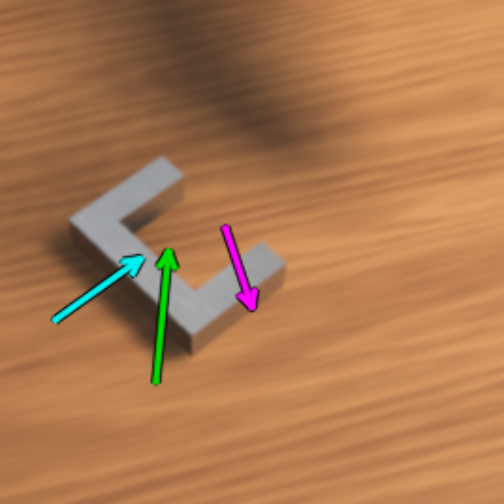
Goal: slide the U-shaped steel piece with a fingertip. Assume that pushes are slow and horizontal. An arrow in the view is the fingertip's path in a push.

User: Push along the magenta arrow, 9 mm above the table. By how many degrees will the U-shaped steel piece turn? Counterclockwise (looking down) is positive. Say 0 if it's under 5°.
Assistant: -34

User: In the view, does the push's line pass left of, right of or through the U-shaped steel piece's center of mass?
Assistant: Right of it

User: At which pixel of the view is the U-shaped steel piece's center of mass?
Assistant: [165, 259]
